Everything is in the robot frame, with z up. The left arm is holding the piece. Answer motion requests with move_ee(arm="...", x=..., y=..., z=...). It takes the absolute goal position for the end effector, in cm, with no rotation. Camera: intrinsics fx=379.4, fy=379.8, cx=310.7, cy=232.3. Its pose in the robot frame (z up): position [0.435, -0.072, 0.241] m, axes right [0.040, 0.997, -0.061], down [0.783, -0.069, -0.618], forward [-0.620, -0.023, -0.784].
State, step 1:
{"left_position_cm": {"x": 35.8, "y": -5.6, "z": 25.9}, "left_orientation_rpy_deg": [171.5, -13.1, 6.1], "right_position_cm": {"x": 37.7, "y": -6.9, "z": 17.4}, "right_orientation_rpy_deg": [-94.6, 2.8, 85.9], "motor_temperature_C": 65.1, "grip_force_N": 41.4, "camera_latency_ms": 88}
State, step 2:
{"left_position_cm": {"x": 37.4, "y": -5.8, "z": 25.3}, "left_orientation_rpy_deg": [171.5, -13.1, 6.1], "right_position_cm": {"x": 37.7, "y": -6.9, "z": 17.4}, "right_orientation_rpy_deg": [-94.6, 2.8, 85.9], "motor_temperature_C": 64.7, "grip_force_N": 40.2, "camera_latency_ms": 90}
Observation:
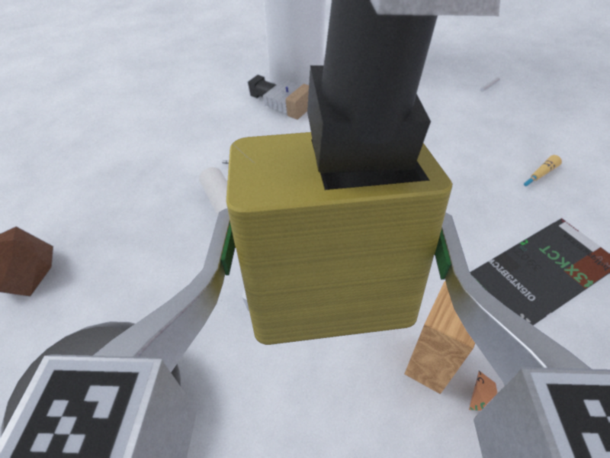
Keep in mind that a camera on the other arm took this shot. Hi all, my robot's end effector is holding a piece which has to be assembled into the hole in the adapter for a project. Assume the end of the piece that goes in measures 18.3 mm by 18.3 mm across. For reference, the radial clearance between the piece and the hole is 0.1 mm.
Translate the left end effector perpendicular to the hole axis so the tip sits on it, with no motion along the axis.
move_ee(arm="left", x=37.4, y=-5.6, z=25.3)
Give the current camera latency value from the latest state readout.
90 ms
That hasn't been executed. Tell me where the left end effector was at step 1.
{"x": 35.8, "y": -5.6, "z": 25.9}
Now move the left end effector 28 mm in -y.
move_ee(arm="left", x=37.4, y=-8.6, z=25.3)
